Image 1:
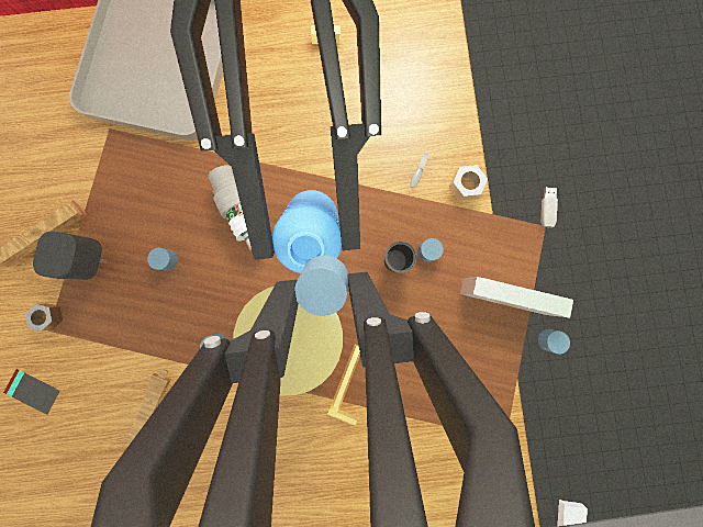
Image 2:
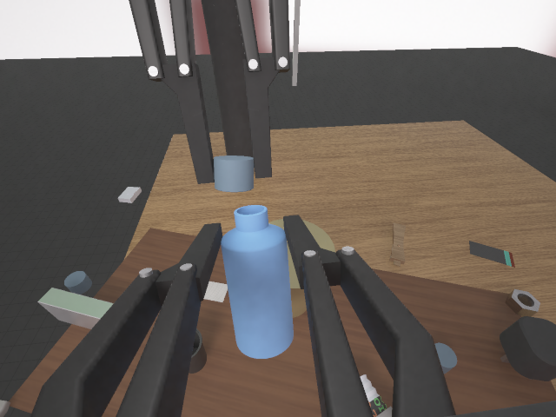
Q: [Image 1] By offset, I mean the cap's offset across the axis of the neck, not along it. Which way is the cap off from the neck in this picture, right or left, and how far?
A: Right, 11 mm
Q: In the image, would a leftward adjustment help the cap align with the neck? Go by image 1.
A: Yes
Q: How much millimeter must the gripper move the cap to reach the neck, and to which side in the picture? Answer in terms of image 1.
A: 11 mm to the left
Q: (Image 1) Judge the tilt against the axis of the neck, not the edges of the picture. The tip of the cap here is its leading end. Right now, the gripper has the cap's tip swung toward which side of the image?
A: Right
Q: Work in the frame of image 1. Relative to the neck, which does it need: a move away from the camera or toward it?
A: toward
